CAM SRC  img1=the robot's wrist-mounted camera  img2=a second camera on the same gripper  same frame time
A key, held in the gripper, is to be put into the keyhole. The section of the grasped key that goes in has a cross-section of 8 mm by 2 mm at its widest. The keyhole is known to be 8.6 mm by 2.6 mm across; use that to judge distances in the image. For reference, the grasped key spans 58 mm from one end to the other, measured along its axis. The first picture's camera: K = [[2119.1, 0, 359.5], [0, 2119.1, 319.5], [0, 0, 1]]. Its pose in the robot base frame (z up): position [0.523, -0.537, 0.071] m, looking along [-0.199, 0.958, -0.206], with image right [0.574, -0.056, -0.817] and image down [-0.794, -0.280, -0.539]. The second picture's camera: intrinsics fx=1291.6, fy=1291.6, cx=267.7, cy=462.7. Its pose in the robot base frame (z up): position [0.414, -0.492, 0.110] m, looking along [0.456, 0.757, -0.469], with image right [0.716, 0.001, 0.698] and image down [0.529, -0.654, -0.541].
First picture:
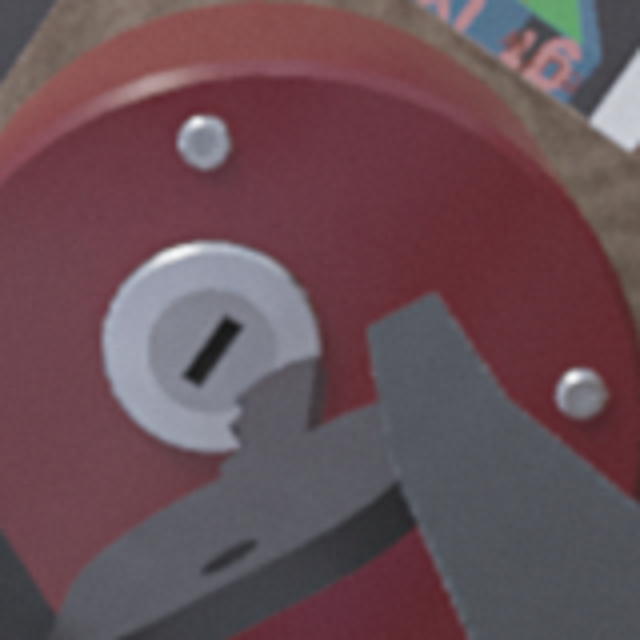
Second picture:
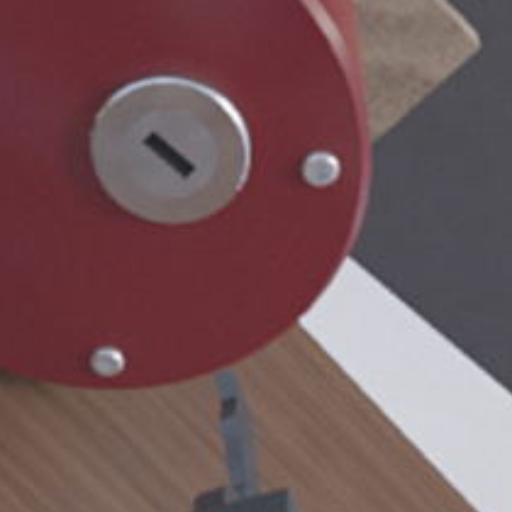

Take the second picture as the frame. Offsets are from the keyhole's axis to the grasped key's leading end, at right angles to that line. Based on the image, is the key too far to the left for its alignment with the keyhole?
No

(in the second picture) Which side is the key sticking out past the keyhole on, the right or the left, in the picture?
right

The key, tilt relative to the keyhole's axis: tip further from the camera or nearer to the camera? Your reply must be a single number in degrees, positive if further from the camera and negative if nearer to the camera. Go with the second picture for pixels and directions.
3

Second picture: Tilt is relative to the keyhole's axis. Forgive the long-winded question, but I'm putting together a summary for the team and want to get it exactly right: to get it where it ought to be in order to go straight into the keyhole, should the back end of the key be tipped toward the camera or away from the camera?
Away

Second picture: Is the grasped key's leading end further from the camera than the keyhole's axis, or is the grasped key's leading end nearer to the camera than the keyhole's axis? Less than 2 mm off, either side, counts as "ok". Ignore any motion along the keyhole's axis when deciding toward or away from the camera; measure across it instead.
further

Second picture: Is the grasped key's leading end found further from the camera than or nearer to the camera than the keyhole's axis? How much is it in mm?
further, 7.3 mm

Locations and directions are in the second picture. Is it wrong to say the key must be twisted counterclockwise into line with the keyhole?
No

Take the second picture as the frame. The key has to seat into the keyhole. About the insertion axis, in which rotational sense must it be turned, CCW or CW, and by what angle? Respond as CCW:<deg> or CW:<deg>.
CCW:27
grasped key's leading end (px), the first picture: [282, 378]
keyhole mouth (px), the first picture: [212, 351]
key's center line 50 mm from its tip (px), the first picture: [244, 563]
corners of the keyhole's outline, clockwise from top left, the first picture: [225, 313], [245, 326], [200, 389], [180, 376]
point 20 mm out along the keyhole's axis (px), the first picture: [209, 412]
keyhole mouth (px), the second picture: [169, 155]
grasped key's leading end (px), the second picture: [230, 382]
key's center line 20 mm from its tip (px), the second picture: [242, 482]
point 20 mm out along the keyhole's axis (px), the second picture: [160, 224]
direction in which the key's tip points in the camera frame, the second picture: [-0.09, -0.61, 0.79]
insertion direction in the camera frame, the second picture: [0.01, -0.65, 0.76]
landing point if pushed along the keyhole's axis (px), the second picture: [238, 206]
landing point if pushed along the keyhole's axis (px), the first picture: [275, 249]

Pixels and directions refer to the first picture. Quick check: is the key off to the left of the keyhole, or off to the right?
It's off to the right.

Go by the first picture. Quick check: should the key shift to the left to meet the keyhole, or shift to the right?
It should shift to the left.
